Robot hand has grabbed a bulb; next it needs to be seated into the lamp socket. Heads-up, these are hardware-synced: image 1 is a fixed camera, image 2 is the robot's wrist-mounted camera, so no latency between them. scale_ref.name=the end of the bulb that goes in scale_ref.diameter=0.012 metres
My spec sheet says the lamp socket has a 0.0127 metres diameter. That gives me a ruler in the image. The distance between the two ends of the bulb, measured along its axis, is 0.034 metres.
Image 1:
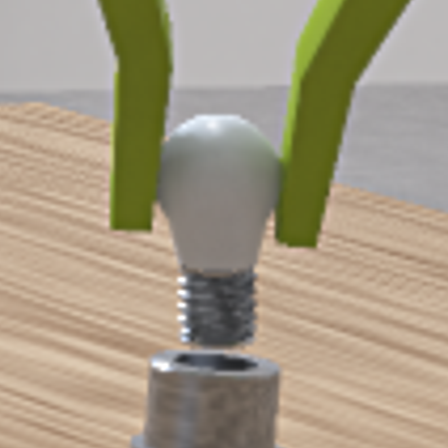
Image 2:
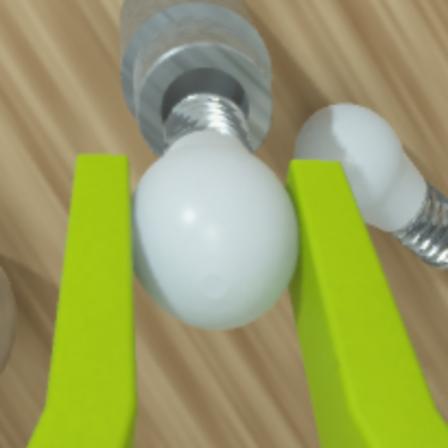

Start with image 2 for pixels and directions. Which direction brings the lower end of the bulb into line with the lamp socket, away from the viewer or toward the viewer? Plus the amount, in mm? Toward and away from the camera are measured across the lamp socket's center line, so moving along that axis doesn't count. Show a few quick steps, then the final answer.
Image 2: leading end at (206, 131), lamp socket at (204, 110)
Image 1: leading end at (218, 341), lamp socket at (215, 362)
Let g be the gap along the axis, d the offset away from image 2's camera, and s the offset to the right in image 2
s ≈ -0.5 mm
In image 2 it looks 2.8 mm out along the axis: 0.4 g + 0.91 d = 2.8
In image 1 it looks 3.1 mm out along the axis: 0.98 g - 0.18 d + 0.07 s = 3.1
Solving: g = 3.5 mm, d = 1.5 mm
=> 1.5 mm toward

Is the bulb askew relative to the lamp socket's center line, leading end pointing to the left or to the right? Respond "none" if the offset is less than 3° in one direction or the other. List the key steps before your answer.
Leading end at (206, 131)
30 mm back along its center line: (212, 262)
If it were straight, that would be at (237, 254)
The difference has a component of 26.2 px to the left
At about 9.44 px/mm, that's 26.2 / 9.44 = 2.8 mm
Its tail end leans asin(2.8 / 30) = 5° that way, so its leading end points to the right
=> right
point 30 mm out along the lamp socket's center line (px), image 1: (231, 163)
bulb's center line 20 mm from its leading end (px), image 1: (217, 209)
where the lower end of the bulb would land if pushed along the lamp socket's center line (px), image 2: (204, 120)
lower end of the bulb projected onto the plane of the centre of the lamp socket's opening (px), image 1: (216, 364)
